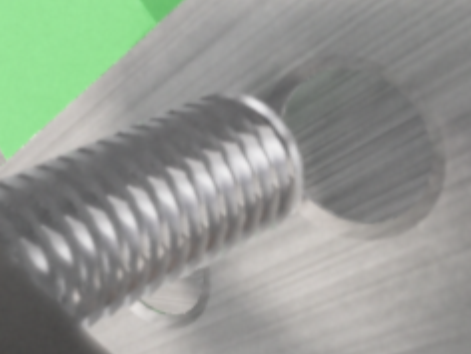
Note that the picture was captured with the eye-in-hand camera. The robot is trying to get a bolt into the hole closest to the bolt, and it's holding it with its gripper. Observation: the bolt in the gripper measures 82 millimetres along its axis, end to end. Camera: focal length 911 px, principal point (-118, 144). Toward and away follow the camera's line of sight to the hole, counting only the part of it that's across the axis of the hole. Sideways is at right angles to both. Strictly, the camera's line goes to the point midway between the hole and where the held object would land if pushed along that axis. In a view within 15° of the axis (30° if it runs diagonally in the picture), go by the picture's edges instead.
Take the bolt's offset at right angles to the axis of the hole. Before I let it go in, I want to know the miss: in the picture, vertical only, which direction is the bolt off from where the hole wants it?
Up
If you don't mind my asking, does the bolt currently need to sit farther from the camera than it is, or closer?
closer
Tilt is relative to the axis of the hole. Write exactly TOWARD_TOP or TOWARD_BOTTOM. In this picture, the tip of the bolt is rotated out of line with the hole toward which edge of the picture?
TOWARD_TOP
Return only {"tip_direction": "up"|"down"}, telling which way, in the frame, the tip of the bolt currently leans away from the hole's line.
{"tip_direction": "up"}
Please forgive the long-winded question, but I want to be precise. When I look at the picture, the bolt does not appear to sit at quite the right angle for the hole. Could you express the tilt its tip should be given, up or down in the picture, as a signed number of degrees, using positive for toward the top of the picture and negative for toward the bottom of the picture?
-2°
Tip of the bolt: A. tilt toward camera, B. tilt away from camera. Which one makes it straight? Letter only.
B
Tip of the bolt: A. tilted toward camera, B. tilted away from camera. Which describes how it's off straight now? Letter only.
A
